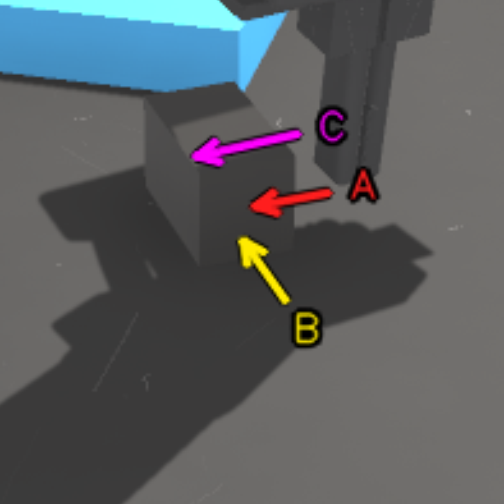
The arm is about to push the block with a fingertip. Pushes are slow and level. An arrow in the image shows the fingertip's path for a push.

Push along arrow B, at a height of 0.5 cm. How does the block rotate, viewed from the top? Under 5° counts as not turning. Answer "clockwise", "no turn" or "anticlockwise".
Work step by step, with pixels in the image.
The push goes from (285, 300) to (243, 241).
In the image, it goes mostly up.
The center of mass is at (217, 171). Projected to the push's height, it's at (217, 205).
The push's line passes through the center of mass.
Pushing up, through the center of mass, slides it with almost no turn.
Answer: no turn
